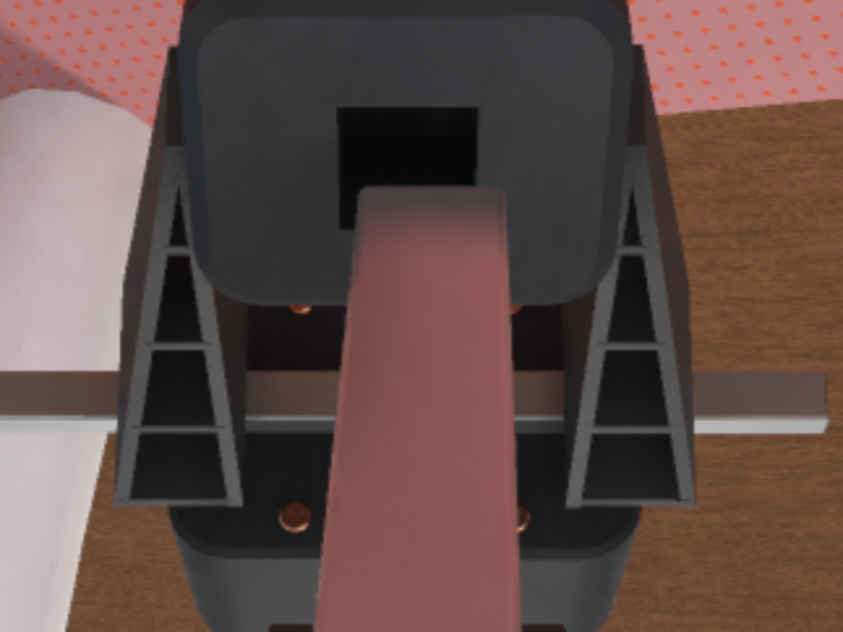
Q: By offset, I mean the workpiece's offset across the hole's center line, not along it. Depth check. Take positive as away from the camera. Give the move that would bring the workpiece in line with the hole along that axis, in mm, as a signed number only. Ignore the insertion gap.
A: +3.5
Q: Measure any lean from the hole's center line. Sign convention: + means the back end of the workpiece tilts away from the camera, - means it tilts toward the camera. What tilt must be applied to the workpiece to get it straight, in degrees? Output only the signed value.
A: +10
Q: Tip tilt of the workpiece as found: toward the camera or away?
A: As found, the tip is tilted 10° away from the camera.
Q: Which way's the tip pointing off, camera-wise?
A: Away from the camera.
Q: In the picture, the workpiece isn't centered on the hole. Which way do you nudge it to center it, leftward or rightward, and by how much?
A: Leftward, 2.6 mm
